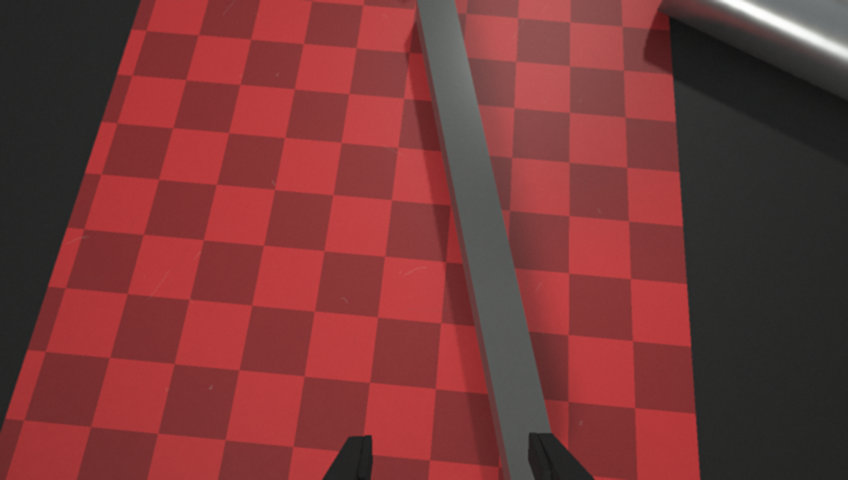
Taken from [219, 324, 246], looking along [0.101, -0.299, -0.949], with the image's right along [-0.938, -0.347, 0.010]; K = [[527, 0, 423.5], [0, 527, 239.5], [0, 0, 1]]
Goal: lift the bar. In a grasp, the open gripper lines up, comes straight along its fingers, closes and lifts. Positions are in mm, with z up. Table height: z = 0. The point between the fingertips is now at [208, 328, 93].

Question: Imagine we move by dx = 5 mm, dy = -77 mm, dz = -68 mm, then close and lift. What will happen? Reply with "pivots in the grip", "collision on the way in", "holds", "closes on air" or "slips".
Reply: closes on air
